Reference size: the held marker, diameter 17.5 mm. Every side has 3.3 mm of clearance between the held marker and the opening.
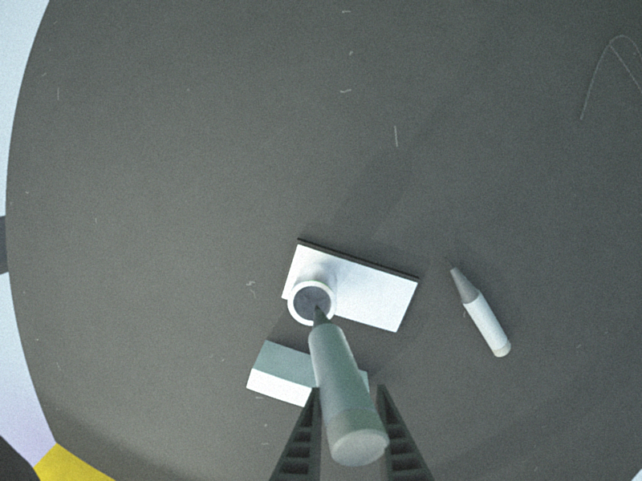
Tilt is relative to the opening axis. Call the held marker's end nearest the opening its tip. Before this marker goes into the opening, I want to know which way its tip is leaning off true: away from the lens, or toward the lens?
Away from the lens
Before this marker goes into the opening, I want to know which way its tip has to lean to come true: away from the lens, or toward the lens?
Toward the lens
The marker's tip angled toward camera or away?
away
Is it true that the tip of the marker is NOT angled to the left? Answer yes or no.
no
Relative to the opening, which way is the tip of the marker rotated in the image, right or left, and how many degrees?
Left, 10 degrees
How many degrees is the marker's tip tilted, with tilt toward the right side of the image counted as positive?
-10°
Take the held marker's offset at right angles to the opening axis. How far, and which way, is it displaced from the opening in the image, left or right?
3 mm right
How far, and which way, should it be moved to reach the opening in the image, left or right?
3 mm left
